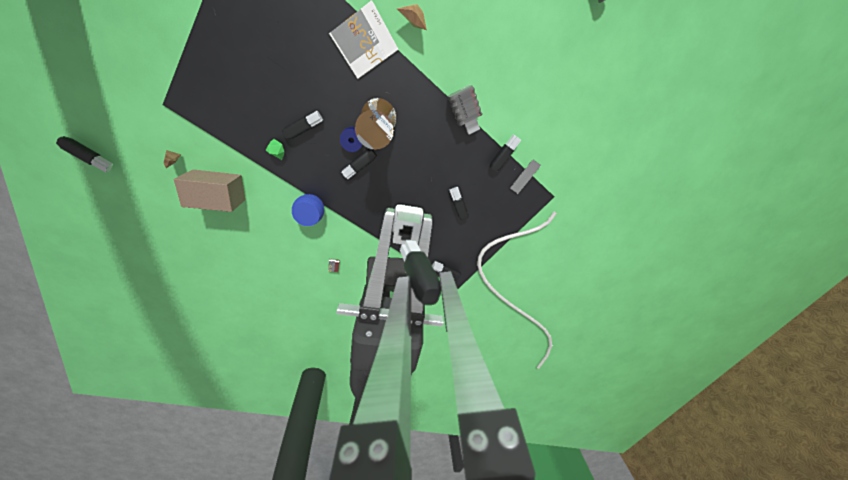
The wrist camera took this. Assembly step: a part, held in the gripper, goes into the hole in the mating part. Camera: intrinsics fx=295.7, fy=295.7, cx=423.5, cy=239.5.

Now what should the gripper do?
Swing the part's tail end 15 degrees to the left and 2 degrees nearer to the camera, pivoting on its tip. Roll it 5 degrees anticlockwise, as seen from its tail end. Shift the part 2 mm to the left and 4 mm nearer to the camera. Then push it straight in.
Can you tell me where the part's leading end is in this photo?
x=408, y=247
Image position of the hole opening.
x=406, y=233
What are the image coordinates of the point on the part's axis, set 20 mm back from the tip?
x=416, y=265
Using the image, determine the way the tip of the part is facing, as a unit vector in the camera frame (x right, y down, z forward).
[-0.29, -0.51, 0.81]
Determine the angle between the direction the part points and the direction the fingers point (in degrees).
16
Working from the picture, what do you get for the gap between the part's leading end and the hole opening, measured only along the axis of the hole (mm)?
13
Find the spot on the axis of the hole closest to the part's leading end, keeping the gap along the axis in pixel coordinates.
x=406, y=242
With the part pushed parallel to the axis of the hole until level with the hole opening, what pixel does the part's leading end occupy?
x=409, y=238
